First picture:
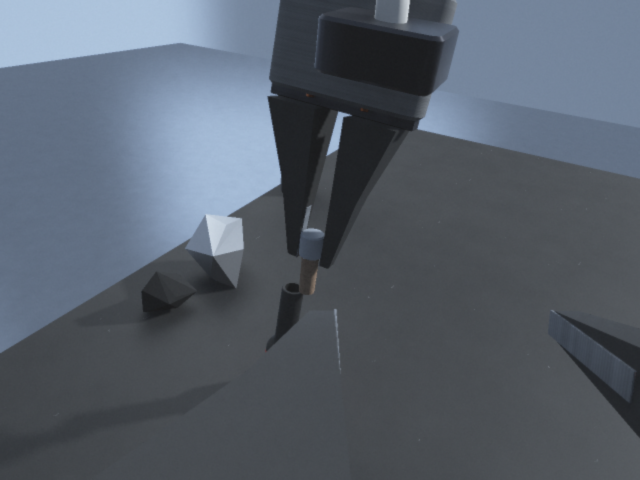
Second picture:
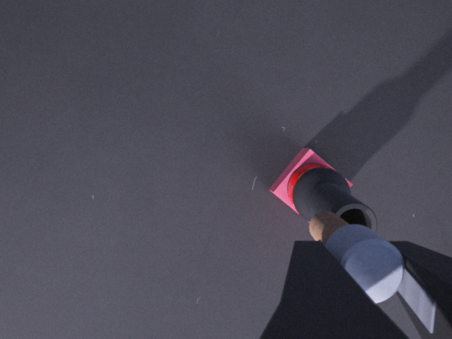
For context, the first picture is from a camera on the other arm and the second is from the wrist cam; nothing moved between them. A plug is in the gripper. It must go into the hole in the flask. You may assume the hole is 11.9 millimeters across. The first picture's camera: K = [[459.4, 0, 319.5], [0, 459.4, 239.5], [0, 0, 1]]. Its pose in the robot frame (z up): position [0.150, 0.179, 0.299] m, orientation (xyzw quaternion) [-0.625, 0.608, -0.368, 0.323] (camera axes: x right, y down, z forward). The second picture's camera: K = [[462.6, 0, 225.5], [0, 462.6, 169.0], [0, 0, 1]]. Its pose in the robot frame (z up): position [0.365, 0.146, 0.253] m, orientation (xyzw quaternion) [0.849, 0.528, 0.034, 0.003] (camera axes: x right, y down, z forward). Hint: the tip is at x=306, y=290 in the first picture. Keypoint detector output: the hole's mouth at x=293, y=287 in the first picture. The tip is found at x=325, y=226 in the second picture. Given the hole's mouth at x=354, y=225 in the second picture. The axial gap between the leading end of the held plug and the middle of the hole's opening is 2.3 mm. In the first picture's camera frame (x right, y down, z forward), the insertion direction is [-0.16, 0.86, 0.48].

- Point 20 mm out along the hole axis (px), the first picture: x=297, y=264
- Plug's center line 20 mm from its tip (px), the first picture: x=309, y=266
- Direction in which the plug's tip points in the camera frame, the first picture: [-0.11, 0.88, 0.46]
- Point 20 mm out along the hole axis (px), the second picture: x=371, y=241
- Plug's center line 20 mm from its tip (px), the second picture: x=342, y=243
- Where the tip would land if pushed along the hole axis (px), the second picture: x=323, y=224
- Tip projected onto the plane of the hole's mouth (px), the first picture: x=306, y=293
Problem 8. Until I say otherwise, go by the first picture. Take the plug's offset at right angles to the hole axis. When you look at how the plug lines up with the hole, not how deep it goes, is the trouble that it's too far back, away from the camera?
No
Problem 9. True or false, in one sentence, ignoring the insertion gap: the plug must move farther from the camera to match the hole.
True, it must move farther from the camera.
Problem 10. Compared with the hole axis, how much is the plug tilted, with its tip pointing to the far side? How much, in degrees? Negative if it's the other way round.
-1
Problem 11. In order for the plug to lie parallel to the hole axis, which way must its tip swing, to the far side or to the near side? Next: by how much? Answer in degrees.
1° to the far side
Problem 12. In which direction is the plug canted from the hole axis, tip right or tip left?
Right
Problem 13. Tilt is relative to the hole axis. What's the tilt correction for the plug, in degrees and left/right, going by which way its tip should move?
3° left
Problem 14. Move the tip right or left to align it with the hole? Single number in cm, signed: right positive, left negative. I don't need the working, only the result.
-0.96
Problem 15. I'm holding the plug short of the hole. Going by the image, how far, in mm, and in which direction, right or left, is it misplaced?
9.6 mm, right
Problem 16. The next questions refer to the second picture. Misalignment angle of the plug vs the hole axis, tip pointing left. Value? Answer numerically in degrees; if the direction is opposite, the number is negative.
+3
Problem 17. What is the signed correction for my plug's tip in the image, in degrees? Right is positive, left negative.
3°
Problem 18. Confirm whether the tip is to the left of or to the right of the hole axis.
Left
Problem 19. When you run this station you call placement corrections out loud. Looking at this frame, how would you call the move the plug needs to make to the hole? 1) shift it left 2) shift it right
2
